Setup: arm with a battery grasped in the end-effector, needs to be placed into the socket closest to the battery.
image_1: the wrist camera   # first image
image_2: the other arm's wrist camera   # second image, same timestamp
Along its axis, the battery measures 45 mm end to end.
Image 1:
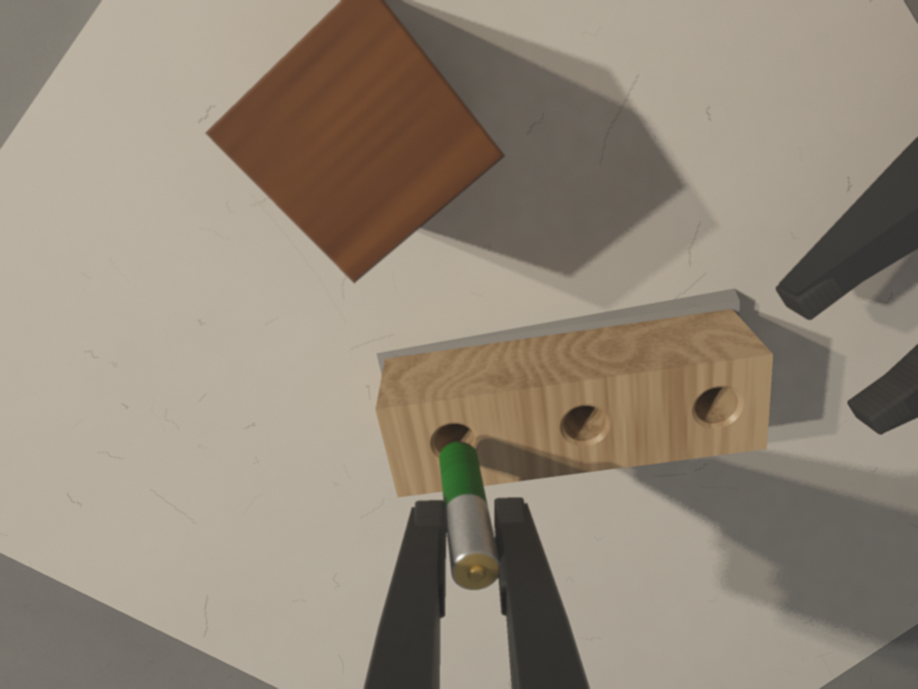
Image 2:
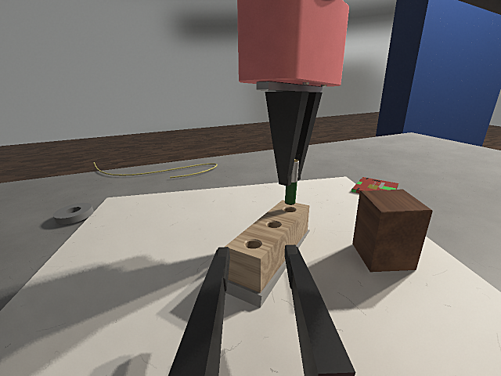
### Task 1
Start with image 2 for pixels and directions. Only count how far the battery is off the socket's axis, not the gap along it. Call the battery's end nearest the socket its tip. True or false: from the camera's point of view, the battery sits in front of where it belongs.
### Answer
True

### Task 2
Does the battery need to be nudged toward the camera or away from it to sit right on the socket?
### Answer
Away from it

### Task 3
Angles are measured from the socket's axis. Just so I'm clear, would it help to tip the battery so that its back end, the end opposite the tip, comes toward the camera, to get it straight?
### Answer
No

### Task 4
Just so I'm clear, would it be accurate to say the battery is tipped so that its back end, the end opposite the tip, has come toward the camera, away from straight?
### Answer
Yes

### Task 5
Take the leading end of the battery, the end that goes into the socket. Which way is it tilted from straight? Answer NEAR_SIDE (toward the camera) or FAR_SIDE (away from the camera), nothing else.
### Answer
FAR_SIDE
